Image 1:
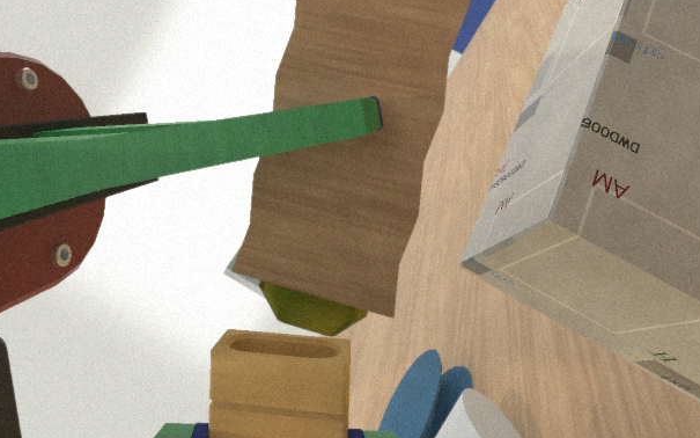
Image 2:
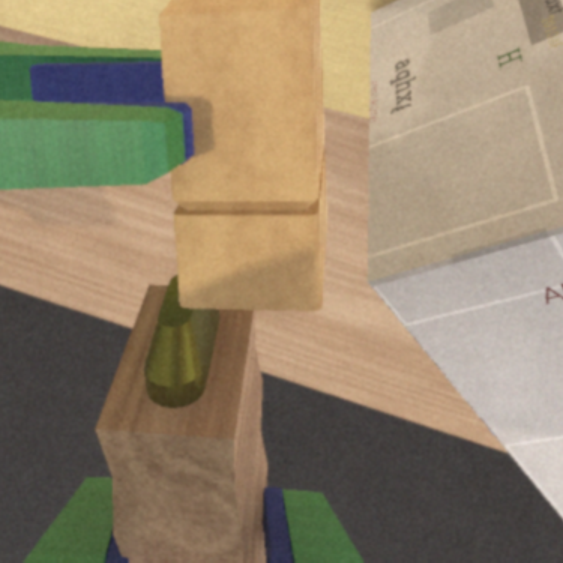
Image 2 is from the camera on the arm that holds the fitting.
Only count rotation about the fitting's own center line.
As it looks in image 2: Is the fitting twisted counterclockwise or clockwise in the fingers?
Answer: Clockwise
